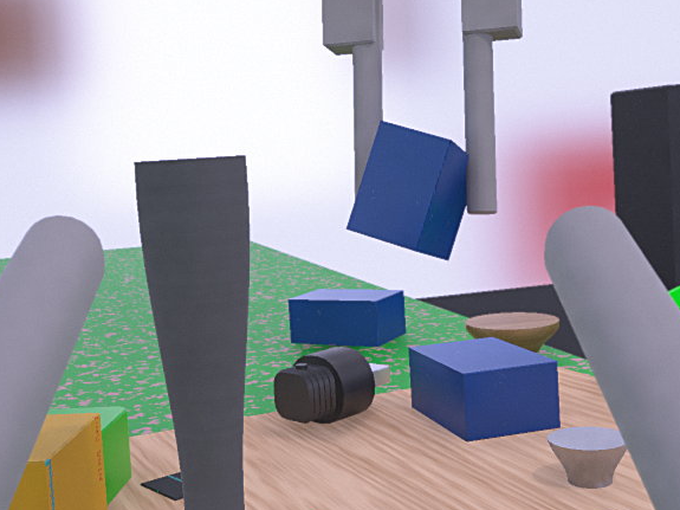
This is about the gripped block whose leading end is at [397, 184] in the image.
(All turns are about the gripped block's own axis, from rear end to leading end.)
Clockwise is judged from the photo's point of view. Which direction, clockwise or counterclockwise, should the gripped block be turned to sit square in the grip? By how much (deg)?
counterclockwise, 19 degrees
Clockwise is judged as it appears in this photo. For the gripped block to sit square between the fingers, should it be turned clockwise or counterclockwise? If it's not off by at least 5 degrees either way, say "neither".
counterclockwise
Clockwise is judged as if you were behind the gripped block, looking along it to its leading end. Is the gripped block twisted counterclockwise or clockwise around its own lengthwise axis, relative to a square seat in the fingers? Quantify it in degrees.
counterclockwise, 19 degrees
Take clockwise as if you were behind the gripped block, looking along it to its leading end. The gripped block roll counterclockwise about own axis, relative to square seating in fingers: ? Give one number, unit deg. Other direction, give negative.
19
